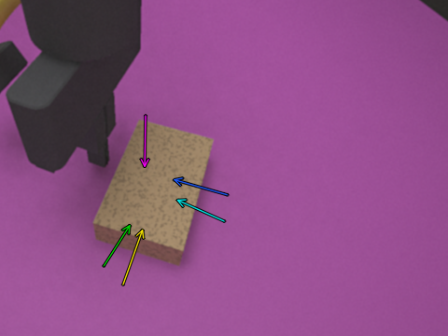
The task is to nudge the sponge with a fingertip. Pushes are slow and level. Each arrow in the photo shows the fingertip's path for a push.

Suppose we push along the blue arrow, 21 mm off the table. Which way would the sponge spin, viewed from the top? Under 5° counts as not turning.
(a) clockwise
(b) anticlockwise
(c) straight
b
